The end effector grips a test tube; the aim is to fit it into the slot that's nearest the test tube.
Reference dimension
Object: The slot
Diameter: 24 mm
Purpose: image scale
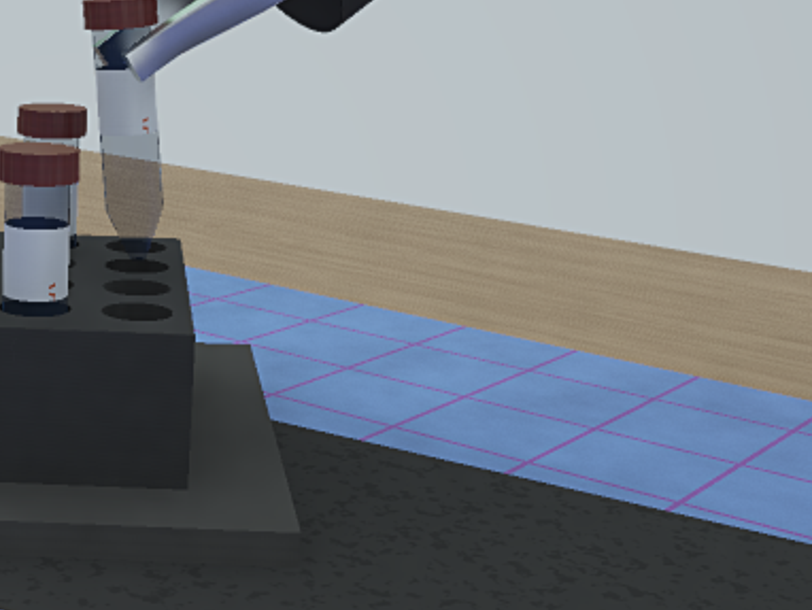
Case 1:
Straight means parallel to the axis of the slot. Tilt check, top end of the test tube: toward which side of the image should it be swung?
Right
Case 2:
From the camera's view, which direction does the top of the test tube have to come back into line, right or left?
Right
